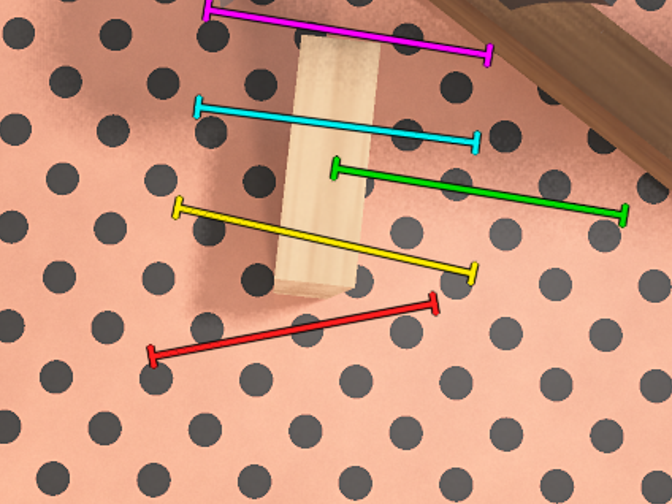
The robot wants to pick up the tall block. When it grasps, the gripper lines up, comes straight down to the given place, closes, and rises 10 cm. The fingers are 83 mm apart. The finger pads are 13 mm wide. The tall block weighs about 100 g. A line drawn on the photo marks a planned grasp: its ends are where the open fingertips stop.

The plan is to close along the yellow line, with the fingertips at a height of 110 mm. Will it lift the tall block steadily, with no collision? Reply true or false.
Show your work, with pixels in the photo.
Open fingertips: (177, 207) and (472, 273)
Way in: clear.
The fingers overlap it by 17 mm from their tips.
Width at the pads: 22 mm
Once gripped, the pads press on it head-on.
Weight: about 100 g
Center of mass: (316, 192), 19 mm horizontally from the middle of where it's gripped
The pads can hold that.
Answer: true
